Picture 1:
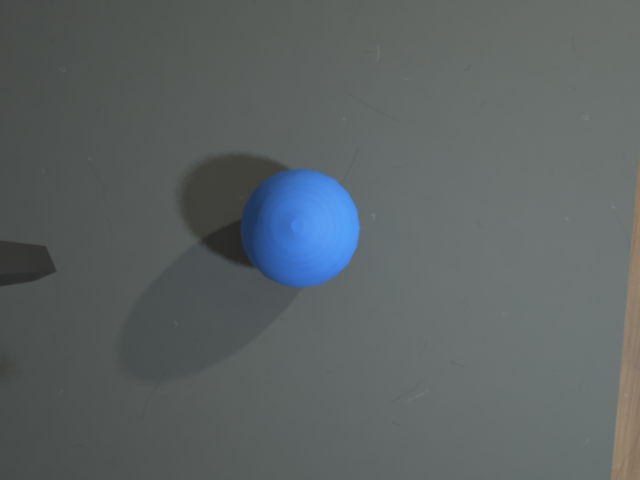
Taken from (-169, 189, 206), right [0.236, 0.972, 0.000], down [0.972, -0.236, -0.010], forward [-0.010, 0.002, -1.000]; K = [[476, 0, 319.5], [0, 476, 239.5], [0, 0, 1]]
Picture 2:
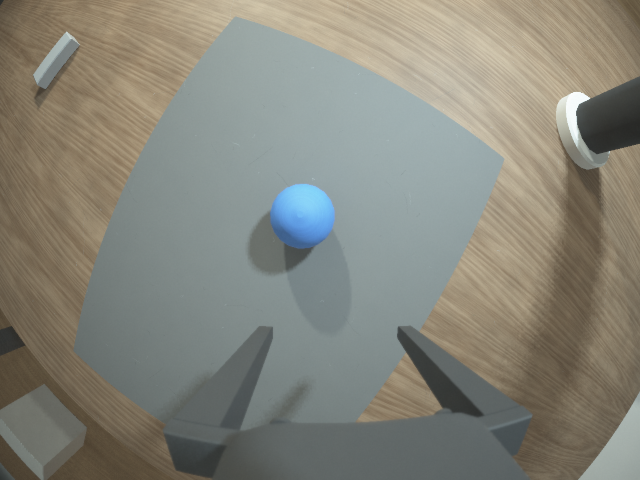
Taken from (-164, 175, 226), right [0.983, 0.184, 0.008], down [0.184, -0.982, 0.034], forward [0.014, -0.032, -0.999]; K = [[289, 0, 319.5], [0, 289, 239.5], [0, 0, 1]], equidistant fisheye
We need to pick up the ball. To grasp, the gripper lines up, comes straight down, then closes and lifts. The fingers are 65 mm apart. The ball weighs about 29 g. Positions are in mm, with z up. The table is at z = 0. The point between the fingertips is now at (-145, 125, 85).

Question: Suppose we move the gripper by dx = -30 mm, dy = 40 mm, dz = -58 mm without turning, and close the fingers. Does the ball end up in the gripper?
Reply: No.

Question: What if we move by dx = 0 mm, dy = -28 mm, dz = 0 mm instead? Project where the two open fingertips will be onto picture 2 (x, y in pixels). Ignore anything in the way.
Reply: (265, 377) and (384, 377)

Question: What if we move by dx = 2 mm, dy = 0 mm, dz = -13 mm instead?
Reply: (279, 325) and (395, 325)
